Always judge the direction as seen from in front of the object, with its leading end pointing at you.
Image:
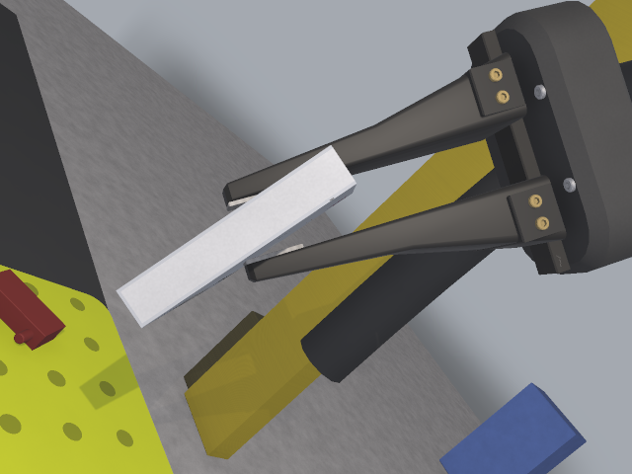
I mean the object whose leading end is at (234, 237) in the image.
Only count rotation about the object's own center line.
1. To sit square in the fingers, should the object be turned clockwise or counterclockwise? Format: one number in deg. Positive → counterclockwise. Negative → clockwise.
-16.6
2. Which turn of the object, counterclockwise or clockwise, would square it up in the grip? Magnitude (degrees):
Clockwise, 16.6°
